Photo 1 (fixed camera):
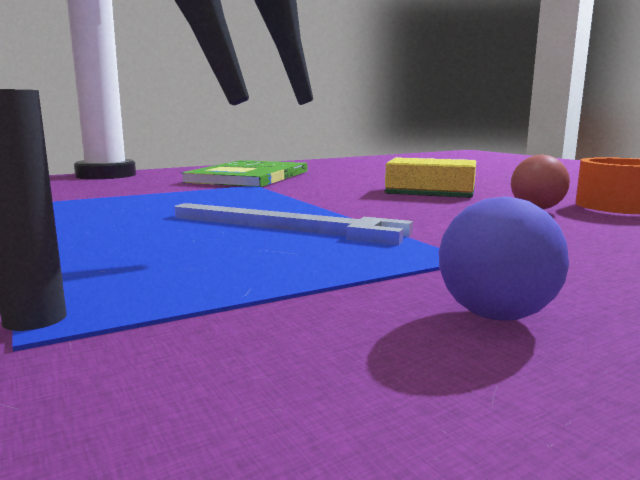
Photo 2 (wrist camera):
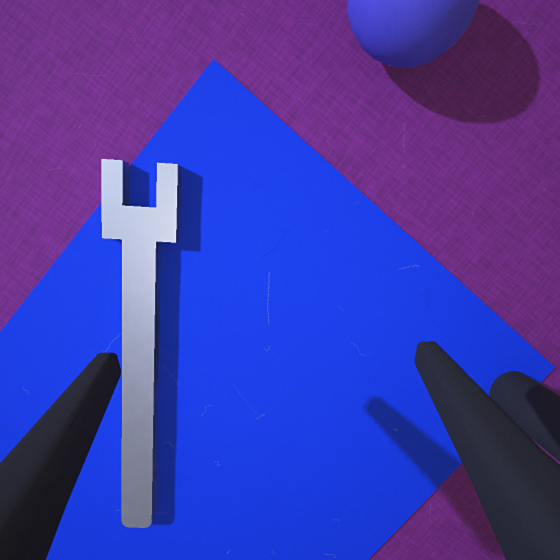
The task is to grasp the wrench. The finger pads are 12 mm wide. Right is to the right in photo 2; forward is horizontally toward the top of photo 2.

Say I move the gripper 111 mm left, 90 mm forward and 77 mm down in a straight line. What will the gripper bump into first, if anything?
Nothing
